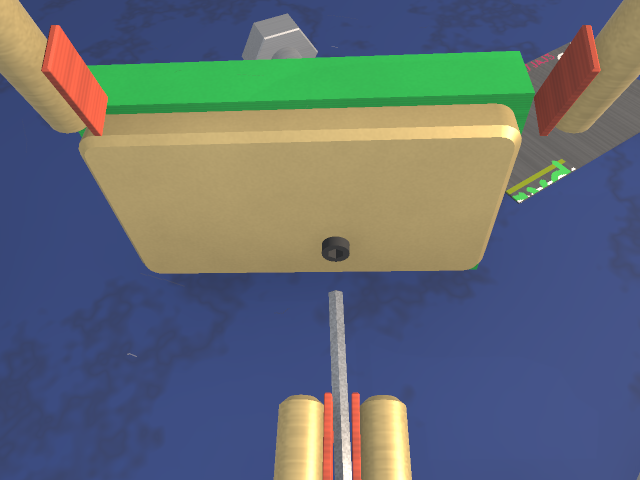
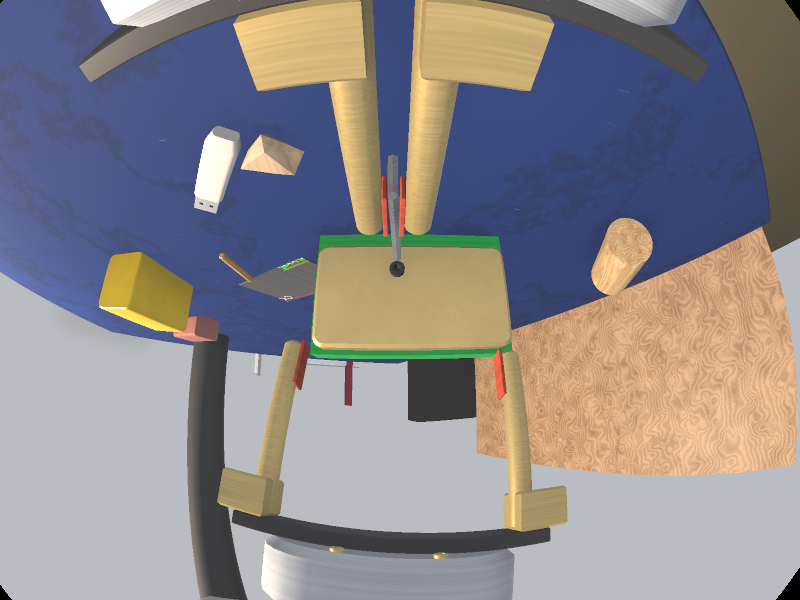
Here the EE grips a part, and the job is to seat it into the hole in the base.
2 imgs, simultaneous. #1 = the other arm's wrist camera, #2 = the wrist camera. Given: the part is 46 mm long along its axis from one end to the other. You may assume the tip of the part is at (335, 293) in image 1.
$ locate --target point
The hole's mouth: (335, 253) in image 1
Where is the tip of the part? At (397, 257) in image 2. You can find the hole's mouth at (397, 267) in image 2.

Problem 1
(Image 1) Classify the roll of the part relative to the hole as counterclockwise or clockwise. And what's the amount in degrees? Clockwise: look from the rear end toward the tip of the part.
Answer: 0.0 degrees
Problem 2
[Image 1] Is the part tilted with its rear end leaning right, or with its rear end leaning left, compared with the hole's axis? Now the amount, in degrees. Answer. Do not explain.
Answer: 2.5 degrees right
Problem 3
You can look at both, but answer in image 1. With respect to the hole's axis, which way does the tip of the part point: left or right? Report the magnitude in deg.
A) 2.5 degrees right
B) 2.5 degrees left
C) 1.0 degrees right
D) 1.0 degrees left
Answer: B
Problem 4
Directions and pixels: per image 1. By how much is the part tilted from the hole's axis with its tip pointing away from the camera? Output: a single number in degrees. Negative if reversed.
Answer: -2.9
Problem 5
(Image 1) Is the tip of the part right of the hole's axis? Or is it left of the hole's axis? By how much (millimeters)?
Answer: 0.1 mm right
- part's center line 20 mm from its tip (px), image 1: (339, 373)
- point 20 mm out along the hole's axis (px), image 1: (335, 323)
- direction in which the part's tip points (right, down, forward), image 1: [-0.02, -0.82, 0.57]
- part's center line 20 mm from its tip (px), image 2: (395, 232)
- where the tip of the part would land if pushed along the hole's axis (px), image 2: (397, 268)
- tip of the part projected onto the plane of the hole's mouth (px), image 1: (335, 252)
